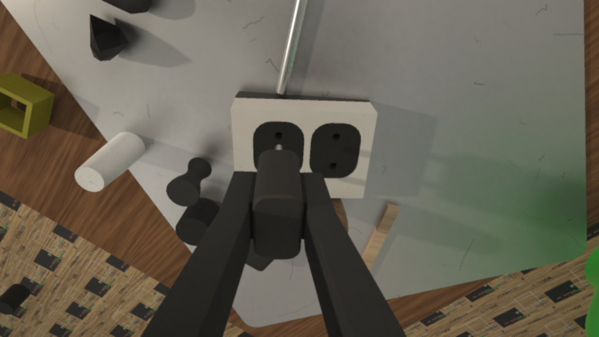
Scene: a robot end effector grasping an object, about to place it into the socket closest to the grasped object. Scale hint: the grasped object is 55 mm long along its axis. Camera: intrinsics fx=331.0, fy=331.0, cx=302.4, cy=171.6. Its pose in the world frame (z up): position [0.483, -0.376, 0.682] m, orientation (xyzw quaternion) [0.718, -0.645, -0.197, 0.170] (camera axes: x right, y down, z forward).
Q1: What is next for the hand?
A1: It's lined up and straight, so guide it straight in.
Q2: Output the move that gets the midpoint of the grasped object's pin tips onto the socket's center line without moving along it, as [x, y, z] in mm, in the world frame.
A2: [0.0, 0.2, 0.0]
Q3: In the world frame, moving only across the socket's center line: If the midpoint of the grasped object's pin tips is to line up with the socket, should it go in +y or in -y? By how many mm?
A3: 0.2 mm +y
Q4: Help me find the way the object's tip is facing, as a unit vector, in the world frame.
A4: [0.00, 0.12, -0.99]
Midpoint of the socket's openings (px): (278, 150)
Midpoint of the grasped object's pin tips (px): (278, 163)
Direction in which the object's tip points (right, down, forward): [-0.06, -0.50, 0.86]
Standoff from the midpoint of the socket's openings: 15.3 mm
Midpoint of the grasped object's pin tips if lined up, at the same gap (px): (278, 163)
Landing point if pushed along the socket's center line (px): (278, 150)
